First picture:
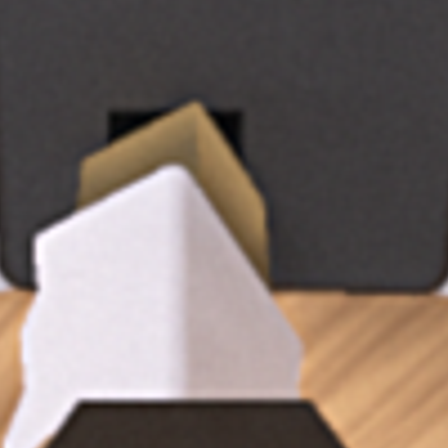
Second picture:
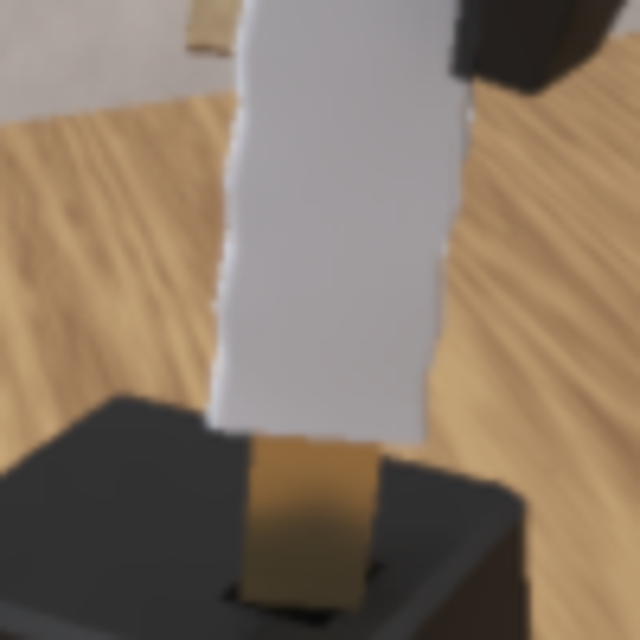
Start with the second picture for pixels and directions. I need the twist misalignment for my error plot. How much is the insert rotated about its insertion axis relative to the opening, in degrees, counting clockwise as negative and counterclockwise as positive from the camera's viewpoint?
31°
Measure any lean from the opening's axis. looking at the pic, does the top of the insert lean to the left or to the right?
right
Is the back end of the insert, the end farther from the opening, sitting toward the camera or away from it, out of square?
Toward the camera
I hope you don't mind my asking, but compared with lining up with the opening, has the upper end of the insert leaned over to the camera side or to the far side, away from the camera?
Camera side
